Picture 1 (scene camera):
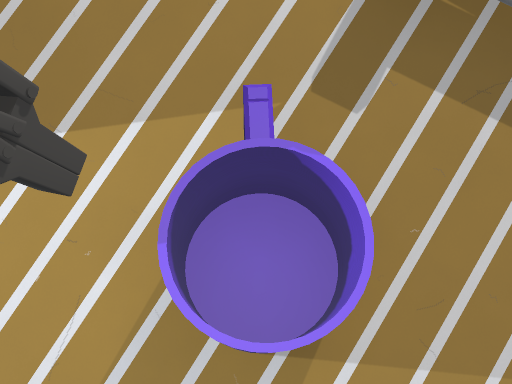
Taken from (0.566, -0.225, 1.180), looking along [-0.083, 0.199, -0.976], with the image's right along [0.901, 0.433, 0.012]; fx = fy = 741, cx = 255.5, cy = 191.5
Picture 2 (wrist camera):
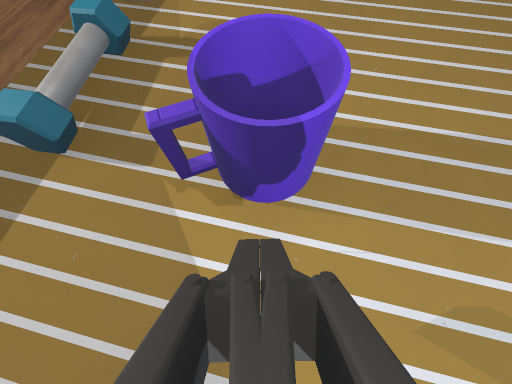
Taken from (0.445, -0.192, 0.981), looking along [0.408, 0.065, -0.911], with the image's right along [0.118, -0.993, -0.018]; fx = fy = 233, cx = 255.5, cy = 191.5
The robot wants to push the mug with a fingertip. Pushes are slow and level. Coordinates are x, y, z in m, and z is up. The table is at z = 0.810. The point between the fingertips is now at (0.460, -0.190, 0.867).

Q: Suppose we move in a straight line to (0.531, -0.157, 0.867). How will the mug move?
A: It slides, and turns clockwise by about 20° (seen from above).

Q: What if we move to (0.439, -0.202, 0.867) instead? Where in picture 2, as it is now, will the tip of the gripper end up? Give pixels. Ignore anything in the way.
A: (282, 314)
